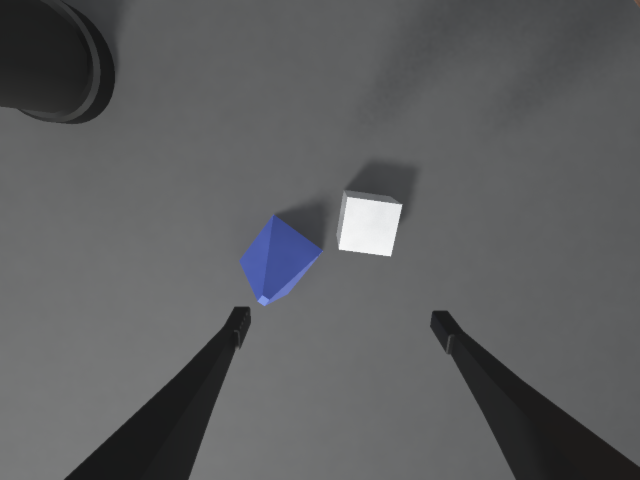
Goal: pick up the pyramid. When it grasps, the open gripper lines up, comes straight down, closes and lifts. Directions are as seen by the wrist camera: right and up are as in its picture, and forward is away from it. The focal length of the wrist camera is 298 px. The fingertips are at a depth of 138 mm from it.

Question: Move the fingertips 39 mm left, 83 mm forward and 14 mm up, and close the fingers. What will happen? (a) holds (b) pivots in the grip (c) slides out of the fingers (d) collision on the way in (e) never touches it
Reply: c

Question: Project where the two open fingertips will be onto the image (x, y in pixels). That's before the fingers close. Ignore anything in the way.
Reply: (224, 268) and (336, 270)

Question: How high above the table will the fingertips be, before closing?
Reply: 67 mm
